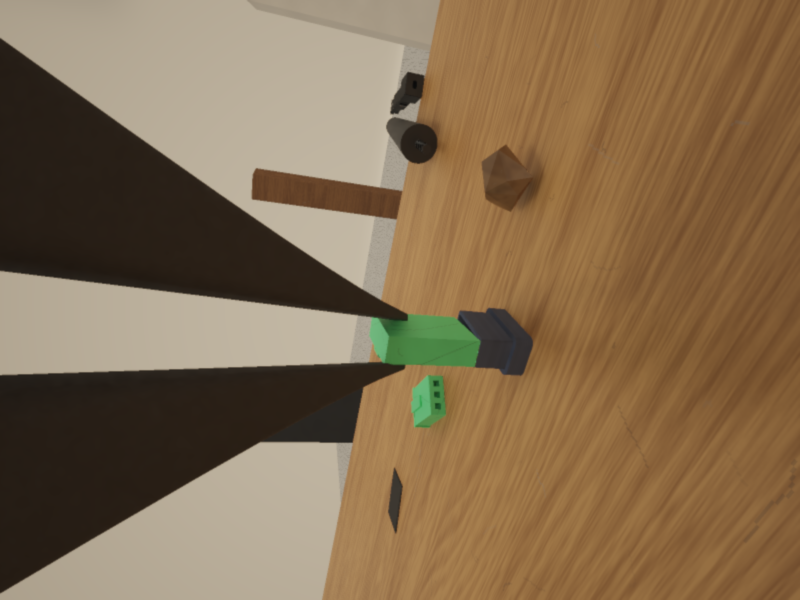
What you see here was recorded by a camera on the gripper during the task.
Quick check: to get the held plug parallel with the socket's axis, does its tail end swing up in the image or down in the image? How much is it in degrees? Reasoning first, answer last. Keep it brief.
Leading end at [464, 340]
20 mm back along its center line: [405, 337]
If it were straight, that would be at [404, 336]
The difference has a component of 1.1 px down in the image
At about 3.25 px/mm, that's 1.1 / 3.25 = 0.3 mm
Its tail end leans asin(0.3 / 20) = 1° that way, so its leading end points up in the image
Answer: up, 1 degree
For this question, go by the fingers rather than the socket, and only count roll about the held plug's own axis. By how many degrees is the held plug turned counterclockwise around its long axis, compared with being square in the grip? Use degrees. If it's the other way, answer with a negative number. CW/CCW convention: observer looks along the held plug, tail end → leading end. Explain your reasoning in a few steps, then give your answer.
Across its leading end, its midline runs from [462, 352] to [467, 328]
Square in the fingers, that would run from [464, 353] to [465, 327]
So it's rolled about 22° clockwise
Answer: -22
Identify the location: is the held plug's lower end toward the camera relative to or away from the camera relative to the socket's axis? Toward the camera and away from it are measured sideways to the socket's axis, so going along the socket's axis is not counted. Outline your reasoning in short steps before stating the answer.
Leading end at [464, 340], socket at [465, 337]
Gap along the axis ≈ 9.7 mm
Pushed straight in, it lands at [492, 342]
Its miss has a component of 26.6 px toward the camera
Scale that way ≈ 1.21 px/mm
Offset = 26.6 / 1.21 = 22.0 mm
Answer: toward
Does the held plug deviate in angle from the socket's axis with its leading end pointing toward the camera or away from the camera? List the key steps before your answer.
If it were straight, the held plug would be seen about 67° from end-on
It's seen about 65° from end-on
Its tail end leans 67 - 65 = 2° toward the camera, so its leading end points away from the camera
Answer: away
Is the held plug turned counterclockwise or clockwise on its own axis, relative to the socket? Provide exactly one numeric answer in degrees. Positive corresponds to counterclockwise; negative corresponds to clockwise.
7
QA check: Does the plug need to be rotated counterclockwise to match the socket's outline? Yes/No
No
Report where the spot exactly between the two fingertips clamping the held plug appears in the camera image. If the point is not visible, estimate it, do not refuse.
[400, 341]
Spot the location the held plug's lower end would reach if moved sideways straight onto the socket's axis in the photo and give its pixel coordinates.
[441, 335]
